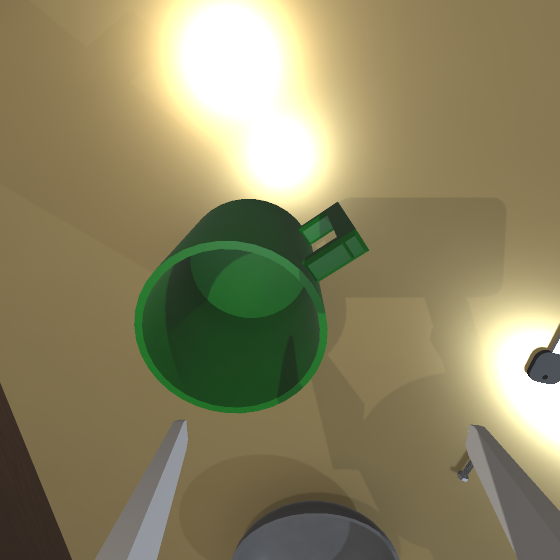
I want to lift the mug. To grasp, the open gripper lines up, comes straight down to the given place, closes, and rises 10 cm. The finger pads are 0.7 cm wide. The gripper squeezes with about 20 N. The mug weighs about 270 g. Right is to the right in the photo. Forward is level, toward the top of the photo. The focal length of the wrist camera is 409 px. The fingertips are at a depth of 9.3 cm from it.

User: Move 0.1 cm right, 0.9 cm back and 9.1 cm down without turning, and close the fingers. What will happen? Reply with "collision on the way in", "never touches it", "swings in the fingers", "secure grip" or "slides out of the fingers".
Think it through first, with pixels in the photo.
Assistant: Open fingertips: (237, 303) and (381, 305)
Their height above the table: 9.7 cm
Way in: clear.
The fingers overlap it by 0.4 cm from their tips.
Width at the pads: 0.6 cm
Once gripped, the pads press on it about 10° from head-on.
Weight: about 270 g
Center of mass: (252, 280), 3.5 cm horizontally from the middle of where it's gripped
The pads can hold that.
Answer: secure grip

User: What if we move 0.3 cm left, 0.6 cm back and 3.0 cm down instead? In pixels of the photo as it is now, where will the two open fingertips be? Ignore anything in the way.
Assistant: (201, 377) and (412, 380)

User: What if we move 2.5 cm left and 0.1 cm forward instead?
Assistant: (78, 425) and (357, 430)

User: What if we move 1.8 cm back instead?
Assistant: (192, 488) and (455, 493)

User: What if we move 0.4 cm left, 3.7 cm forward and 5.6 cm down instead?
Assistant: (205, 218) and (403, 221)
